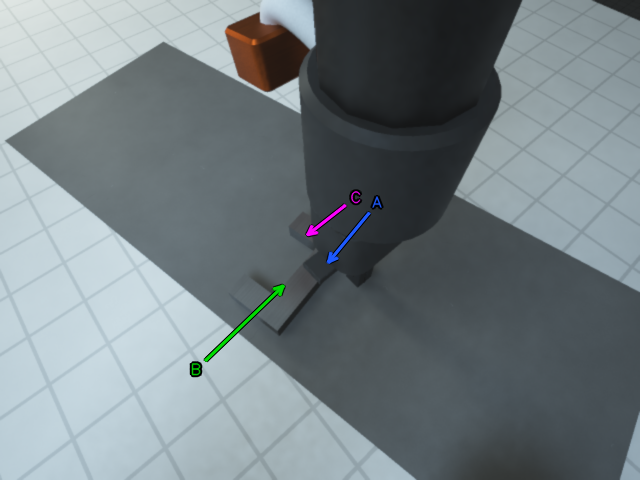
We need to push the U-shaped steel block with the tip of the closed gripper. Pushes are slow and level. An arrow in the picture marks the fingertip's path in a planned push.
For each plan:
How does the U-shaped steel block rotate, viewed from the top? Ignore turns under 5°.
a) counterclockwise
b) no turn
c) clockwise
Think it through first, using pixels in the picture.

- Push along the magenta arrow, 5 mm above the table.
Center of mass: (297, 273)
Path: (344, 205) to (307, 234)
Looking along the push, its line passes 21 mm right of the center of mass.
Pushing on the right turns it counterclockwise.
Answer: a
